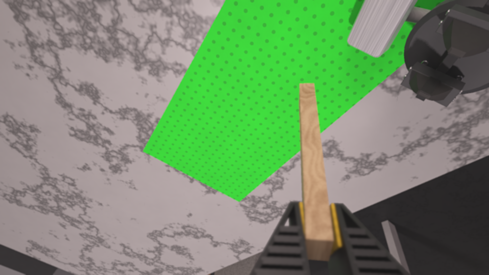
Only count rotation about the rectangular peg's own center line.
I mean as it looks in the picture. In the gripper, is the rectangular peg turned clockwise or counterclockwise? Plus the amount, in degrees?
counterclockwise, 7 deg
